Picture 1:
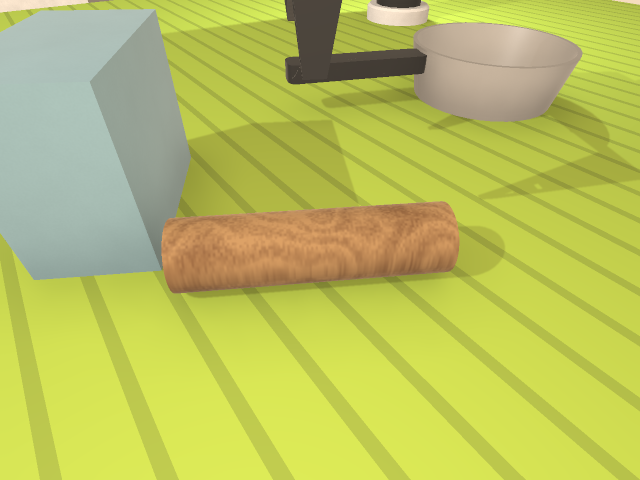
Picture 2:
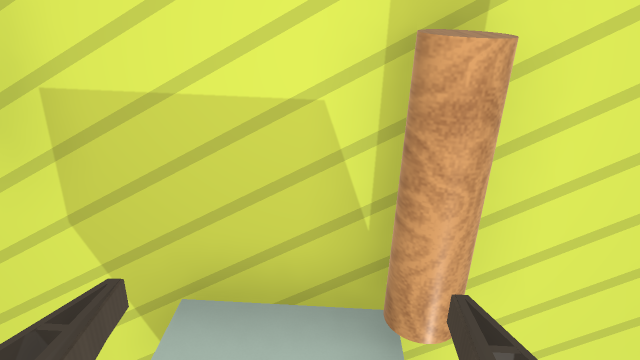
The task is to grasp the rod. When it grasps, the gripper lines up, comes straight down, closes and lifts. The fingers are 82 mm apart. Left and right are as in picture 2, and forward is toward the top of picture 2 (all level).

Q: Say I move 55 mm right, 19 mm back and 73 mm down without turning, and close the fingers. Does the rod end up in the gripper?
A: Yes

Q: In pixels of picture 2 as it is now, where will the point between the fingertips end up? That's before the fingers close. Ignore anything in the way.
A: (437, 226)
